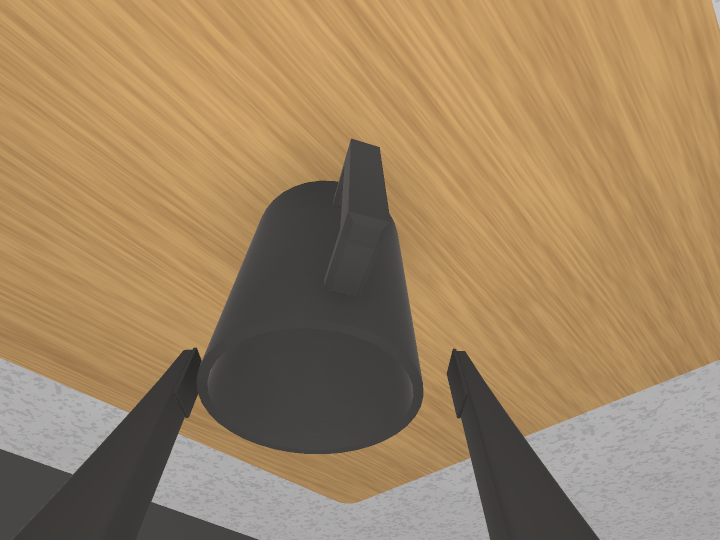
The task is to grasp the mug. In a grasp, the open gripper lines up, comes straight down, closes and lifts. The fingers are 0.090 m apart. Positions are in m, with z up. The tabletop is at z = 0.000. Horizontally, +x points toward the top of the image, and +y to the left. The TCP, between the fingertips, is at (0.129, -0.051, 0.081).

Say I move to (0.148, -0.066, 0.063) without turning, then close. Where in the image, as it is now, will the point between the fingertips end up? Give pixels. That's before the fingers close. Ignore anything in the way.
(368, 289)

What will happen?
A finger hits the mug on the way in.

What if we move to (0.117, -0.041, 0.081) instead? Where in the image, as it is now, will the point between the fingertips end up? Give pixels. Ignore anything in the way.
(302, 381)

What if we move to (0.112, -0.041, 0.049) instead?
(311, 330)

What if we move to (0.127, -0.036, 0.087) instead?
(282, 379)

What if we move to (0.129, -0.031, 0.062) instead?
(278, 323)
